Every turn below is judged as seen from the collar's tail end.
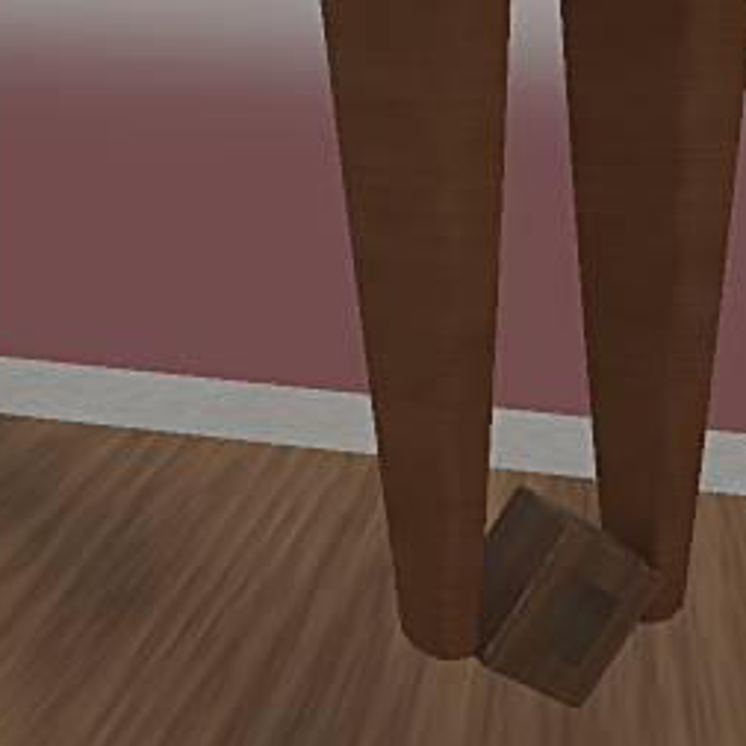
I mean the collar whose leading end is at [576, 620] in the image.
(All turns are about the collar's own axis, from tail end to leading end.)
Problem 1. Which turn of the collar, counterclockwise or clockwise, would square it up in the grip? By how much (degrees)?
30° clockwise
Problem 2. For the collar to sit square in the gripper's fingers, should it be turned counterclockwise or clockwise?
clockwise
